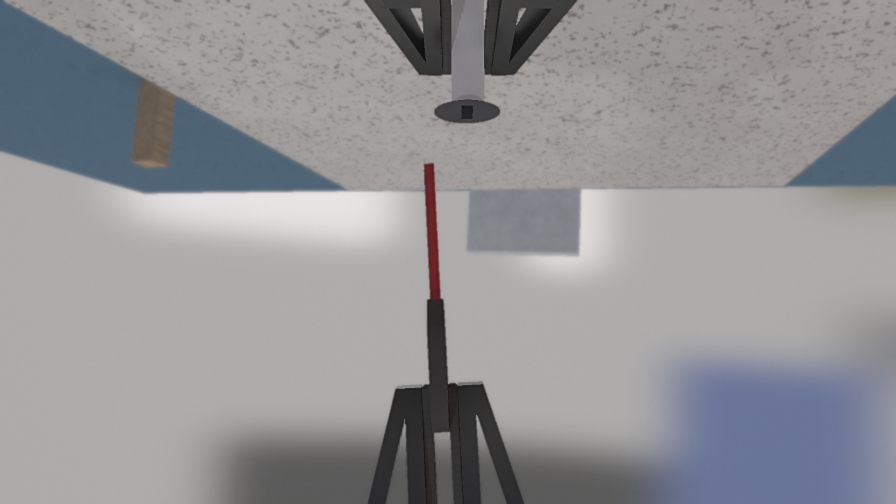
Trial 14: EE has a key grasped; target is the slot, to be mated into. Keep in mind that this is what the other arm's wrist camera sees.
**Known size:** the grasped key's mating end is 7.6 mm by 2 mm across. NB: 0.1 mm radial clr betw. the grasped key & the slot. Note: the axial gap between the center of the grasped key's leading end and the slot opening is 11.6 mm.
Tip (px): (429, 164)
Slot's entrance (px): (467, 112)
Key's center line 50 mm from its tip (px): (441, 421)
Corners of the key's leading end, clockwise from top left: (423, 163), (434, 163), (434, 165), (424, 166)
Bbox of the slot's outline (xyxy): [461, 105, 473, 118]
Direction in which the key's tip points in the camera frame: [-0.05, -1.00, 0.08]
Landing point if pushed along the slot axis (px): (429, 107)
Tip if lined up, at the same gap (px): (467, 167)

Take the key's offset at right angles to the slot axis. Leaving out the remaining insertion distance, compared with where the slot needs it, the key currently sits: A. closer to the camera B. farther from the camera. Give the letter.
A

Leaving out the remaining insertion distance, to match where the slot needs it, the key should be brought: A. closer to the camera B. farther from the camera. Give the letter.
B

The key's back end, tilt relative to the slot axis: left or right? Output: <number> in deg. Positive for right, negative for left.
3.0

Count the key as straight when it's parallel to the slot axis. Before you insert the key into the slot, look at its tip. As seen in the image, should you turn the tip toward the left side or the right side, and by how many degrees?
The right side, 3.0 degrees

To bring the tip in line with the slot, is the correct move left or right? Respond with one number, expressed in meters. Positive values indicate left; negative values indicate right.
-0.0076

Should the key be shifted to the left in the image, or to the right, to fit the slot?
It should be shifted to the right.
